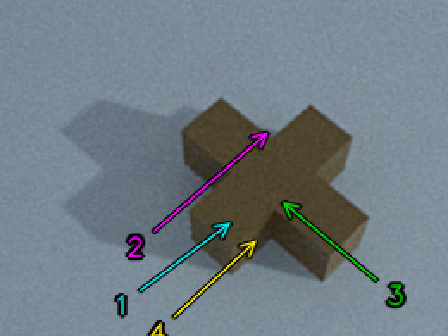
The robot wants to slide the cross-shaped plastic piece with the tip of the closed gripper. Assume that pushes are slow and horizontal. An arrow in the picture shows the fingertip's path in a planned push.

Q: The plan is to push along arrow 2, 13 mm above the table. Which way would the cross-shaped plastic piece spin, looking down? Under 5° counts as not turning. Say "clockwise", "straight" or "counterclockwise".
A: clockwise
